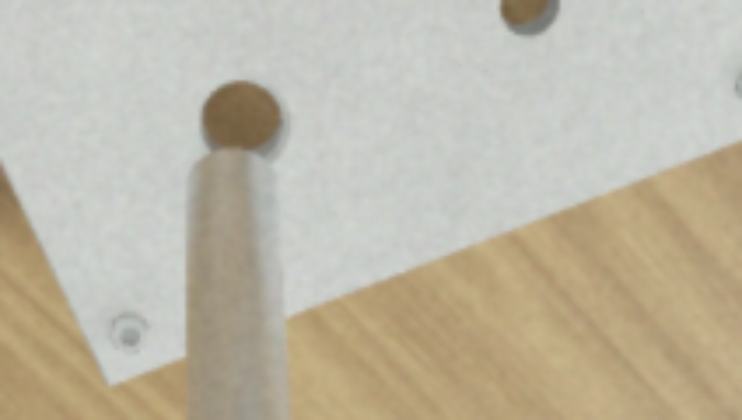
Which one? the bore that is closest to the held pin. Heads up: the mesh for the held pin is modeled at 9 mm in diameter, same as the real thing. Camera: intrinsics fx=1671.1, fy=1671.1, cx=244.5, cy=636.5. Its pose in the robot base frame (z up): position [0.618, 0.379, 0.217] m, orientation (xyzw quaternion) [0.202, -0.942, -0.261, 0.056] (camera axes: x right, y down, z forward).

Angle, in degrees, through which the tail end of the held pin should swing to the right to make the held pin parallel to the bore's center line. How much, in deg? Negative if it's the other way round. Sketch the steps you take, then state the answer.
Tip at (231, 187)
20 mm back along its center line: (236, 332)
If it were straight, that would be at (229, 252)
The difference has a component of 5.6 px to the right
At about 11.33 px/mm, that's 5.6 / 11.33 = 0.5 mm
Its tail end leans asin(0.5 / 20) = 1° that way, so its tip points to the left
So: -1

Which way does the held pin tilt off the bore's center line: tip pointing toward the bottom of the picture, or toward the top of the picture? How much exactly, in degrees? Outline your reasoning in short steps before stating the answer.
Tip at (231, 187)
20 mm back along its center line: (236, 332)
If it were straight, that would be at (229, 252)
The difference has a component of 86.1 px toward the bottom of the picture
At about 10.92 px/mm, that's 86.1 / 10.92 = 7.9 mm
Its tail end leans asin(7.9 / 20) = 23° that way, so its tip points toward the top of the picture
So: 23° up

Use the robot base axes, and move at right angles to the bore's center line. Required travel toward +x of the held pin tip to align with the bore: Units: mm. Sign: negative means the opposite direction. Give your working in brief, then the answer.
Move to the right ≈ 0.8 mm, along [-0.91, -0.41, 0.00]
Move toward the bottom of the picture ≈ 1.5 mm, along [-0.41, 0.91, 0.00]
x: 0.8 × -0.91 + 1.5 × -0.41 = -1.3 mm
So: -1.3

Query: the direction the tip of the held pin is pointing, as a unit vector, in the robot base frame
[0.18, -0.35, -0.92]

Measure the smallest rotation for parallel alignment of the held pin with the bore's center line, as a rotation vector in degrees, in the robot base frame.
[21, 11, 0]

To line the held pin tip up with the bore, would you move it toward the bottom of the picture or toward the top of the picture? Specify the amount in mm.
1.5 mm down

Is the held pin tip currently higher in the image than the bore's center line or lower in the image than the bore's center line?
higher

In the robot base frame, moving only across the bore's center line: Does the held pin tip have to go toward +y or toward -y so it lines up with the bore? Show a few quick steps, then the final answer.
Move to the right ≈ 0.8 mm, along [-0.91, -0.41, 0.00]
Move toward the bottom of the picture ≈ 1.5 mm, along [-0.41, 0.91, 0.00]
y: 0.8 × -0.41 + 1.5 × 0.91 = 1.0 mm
So: +y

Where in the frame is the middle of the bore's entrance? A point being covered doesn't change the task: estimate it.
(240, 125)

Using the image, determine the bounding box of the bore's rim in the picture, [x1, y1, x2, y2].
[199, 82, 282, 167]

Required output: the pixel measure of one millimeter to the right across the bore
8.9

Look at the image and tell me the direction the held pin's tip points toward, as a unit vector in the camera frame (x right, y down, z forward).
[-0.02, -0.81, 0.58]

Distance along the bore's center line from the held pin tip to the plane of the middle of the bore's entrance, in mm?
Can't tell exactly when looking along the axis: about 22 to 43 mm. A side view would settle it.

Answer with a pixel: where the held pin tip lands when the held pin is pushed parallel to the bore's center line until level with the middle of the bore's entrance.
(233, 111)

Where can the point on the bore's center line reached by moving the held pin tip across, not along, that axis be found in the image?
(240, 202)
